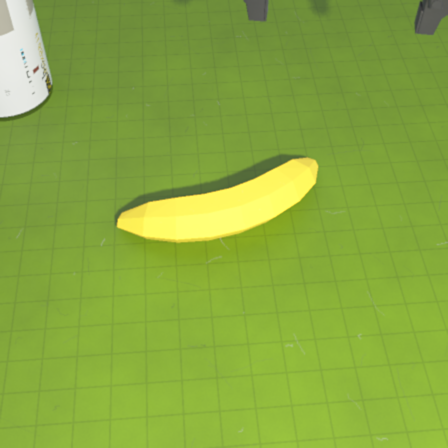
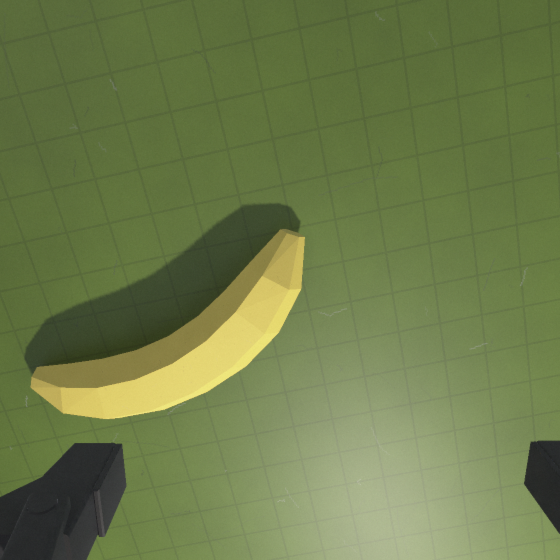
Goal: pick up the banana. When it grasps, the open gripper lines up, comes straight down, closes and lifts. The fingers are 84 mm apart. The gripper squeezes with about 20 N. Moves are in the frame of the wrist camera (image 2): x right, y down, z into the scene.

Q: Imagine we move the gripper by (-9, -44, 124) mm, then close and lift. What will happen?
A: It slips out of the fingers as they lift.

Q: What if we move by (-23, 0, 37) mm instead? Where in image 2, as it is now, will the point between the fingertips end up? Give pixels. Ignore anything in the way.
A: (231, 415)

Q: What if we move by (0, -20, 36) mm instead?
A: (314, 346)
